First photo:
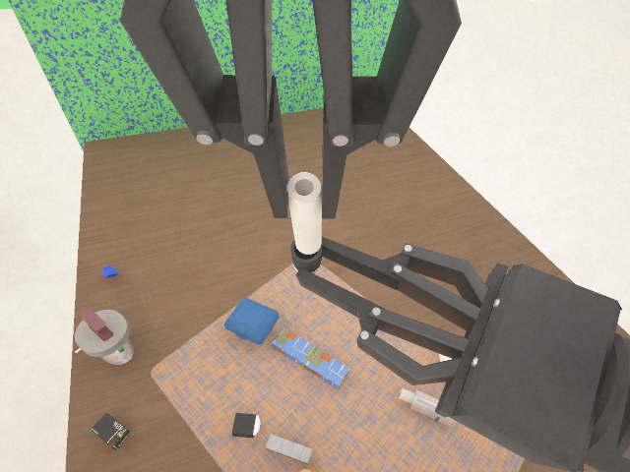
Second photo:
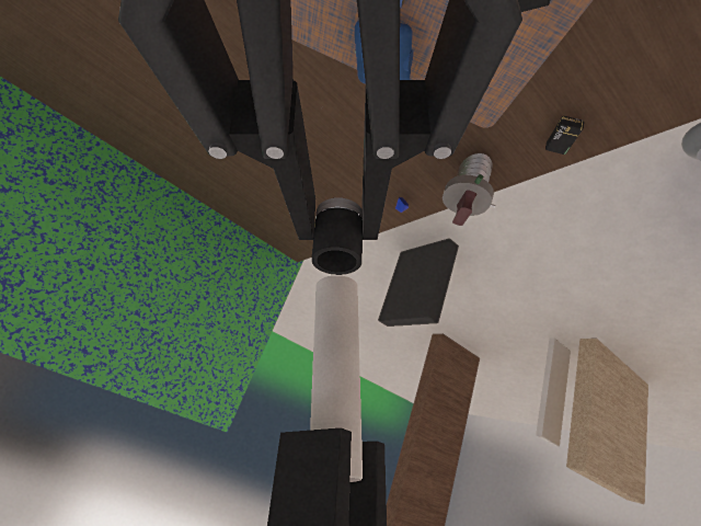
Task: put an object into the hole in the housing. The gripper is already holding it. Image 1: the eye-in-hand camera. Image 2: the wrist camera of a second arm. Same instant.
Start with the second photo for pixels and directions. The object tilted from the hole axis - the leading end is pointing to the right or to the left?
Left

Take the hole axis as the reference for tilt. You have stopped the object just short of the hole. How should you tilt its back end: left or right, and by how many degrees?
Left, 3°

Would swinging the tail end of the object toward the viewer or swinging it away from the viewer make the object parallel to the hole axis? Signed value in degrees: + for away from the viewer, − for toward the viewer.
1

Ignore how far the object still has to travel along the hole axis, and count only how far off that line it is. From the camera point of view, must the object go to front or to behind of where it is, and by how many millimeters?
To behind, 2.3 mm

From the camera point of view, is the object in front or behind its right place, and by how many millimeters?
In front, 2.3 mm

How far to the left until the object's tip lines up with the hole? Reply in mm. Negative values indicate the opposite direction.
0.6
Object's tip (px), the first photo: (308, 242)
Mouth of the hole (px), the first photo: (306, 247)
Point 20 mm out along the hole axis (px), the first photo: (305, 233)
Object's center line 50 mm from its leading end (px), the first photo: (305, 200)
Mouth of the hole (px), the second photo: (336, 261)
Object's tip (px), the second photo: (336, 286)
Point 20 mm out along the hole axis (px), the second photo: (333, 309)
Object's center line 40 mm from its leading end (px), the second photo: (336, 399)
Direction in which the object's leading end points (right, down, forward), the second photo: [-0.02, -0.84, 0.54]
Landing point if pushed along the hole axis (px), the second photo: (338, 258)
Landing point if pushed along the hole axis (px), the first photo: (308, 250)
